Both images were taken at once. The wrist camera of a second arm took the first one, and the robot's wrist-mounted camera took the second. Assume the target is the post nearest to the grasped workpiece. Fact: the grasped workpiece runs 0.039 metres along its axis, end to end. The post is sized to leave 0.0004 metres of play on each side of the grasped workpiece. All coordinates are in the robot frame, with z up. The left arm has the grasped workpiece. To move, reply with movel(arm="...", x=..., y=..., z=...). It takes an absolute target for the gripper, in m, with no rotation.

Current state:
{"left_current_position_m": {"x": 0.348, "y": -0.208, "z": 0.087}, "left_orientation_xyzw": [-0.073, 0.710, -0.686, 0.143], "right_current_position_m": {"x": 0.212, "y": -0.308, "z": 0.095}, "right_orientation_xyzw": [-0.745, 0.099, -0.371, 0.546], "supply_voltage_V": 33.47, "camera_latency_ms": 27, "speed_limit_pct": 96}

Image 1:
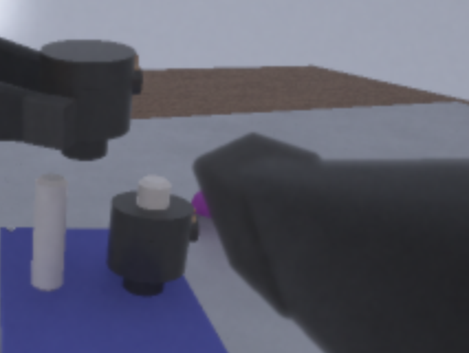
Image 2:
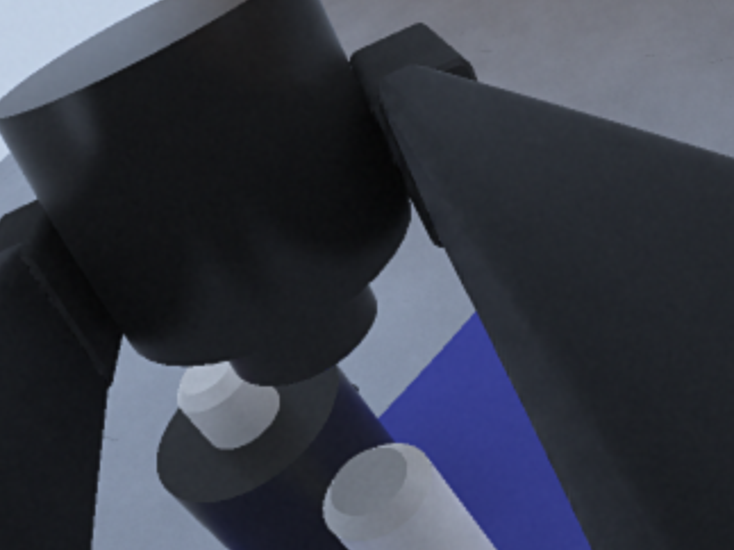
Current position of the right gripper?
{"x": 0.212, "y": -0.308, "z": 0.095}
